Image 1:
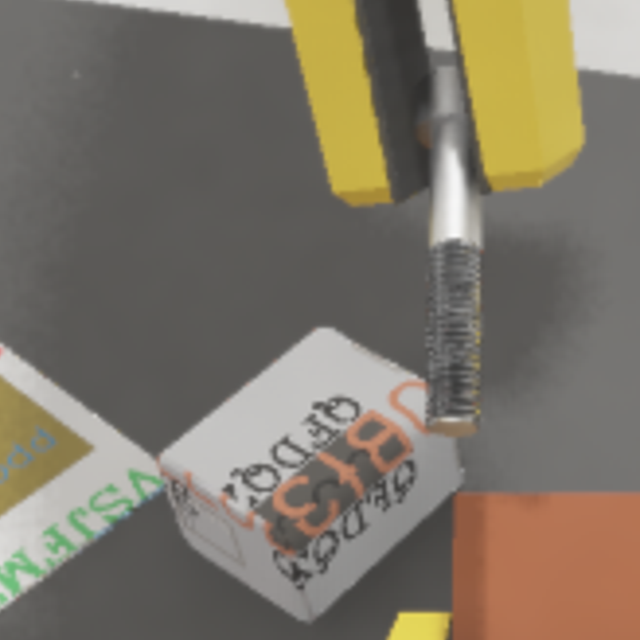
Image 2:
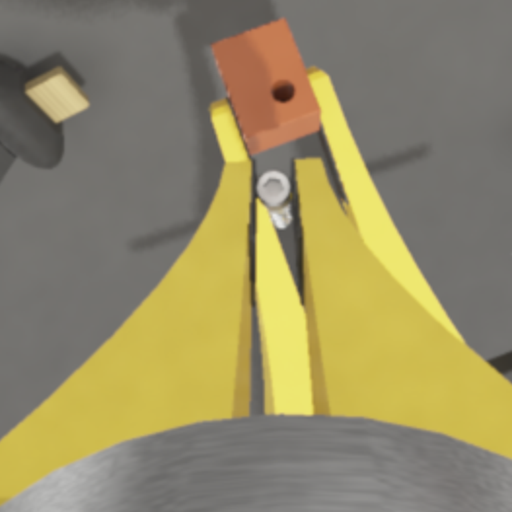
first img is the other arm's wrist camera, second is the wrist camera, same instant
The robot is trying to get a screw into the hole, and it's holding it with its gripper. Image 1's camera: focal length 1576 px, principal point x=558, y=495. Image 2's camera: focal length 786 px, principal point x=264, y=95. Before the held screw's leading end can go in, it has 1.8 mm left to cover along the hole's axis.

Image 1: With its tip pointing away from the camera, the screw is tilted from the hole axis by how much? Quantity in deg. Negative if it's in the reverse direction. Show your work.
Tip at x=452, y=428
30 mm back along its center line: x=457, y=119
If it were straight, that would be at x=456, y=106
The difference has a component of 12.2 px away from the camera
At about 4.45 px/mm, that's 12.2 / 4.45 = 2.7 mm
Its tail end leans asin(2.7 / 30) = 5° that way, so its tip points towards the camera
So: -5
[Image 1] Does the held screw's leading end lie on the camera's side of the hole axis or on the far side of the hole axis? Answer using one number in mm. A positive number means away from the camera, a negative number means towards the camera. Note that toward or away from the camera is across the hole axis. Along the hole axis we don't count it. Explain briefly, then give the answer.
Image 1: tip at x=452, y=428, hole at x=585, y=505
Image 2: tip at x=281, y=218, hole at x=283, y=91
Let g be the gap along the axis, d the offset away from image 1's camera, and s the offset to the right in image 1
s ≈ -12.8 mm
In image 1 it looks 6.7 mm out along the axis: 0.99 g - 0.16 d - 0.01 s = 6.7
In image 2 it looks -31.5 mm out along the axis: 0.27 g + 0.91 d + 0.33 s = -31.5
Solving: g = 1.7 mm, d = -30.5 mm
So: -30.5
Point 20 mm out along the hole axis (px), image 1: x=584, y=324
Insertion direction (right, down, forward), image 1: [0.00, 0.99, -0.17]
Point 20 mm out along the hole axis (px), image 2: x=282, y=68
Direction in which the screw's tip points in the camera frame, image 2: [0.07, 0.34, 0.94]
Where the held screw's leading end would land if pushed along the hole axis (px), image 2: x=281, y=219
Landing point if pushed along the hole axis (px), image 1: x=452, y=448
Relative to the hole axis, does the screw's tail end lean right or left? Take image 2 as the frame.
Left
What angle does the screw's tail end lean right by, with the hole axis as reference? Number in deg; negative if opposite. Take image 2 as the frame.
-2
